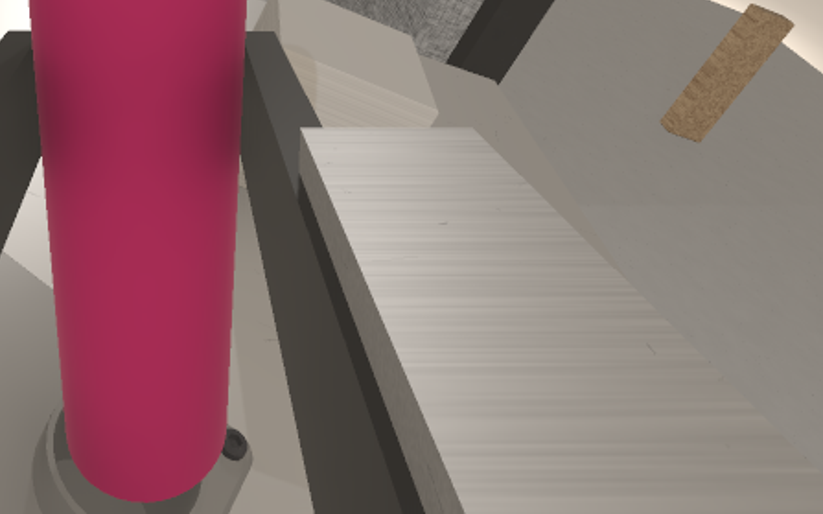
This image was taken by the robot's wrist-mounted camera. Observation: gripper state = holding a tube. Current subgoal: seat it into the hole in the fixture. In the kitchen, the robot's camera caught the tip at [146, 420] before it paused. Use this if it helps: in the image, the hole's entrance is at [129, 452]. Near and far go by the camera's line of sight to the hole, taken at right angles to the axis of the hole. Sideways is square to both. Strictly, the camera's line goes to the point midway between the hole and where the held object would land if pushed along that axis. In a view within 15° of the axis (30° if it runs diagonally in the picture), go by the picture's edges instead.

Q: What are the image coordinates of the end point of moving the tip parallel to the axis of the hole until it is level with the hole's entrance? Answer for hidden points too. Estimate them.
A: [128, 452]

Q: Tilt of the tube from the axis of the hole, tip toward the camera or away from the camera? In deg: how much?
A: away, 11.5°

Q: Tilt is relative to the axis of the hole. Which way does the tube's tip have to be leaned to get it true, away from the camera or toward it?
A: Toward

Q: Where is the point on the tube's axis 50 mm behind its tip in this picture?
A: [142, 217]

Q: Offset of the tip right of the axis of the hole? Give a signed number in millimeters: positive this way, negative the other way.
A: -0.1

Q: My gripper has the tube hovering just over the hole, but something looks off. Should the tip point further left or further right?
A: Further left.

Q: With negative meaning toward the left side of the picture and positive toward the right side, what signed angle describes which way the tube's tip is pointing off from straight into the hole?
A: +18.8°

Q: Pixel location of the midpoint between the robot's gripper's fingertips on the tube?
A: [141, 88]

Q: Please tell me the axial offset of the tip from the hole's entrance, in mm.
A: 9.4 mm

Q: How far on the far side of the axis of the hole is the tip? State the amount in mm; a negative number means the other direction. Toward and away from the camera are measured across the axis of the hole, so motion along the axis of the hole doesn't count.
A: 0.0
